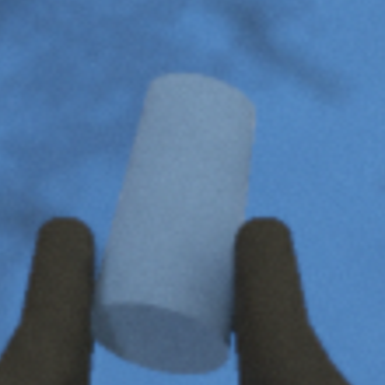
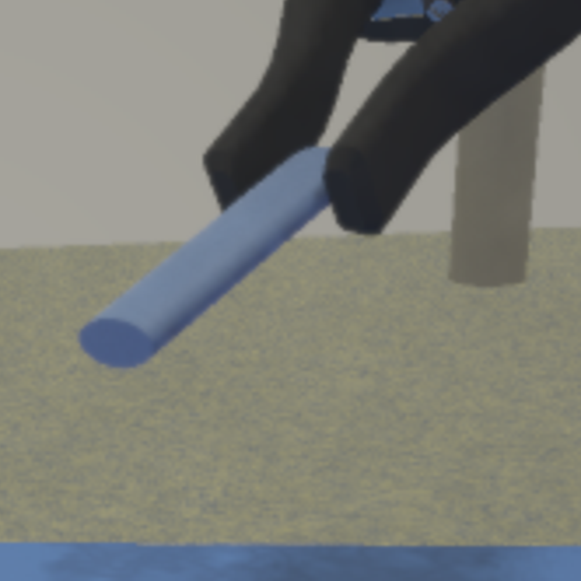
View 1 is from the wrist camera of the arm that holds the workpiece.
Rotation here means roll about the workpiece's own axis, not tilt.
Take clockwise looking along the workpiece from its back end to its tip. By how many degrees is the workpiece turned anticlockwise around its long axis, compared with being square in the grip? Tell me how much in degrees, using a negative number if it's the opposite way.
-14.4
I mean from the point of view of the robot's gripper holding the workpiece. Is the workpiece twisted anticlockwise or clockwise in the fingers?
Clockwise
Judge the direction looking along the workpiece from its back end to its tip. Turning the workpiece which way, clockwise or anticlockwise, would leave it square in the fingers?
Anticlockwise
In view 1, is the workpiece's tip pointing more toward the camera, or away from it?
Away
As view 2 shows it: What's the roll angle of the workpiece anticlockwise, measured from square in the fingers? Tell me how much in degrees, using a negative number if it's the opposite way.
14.4
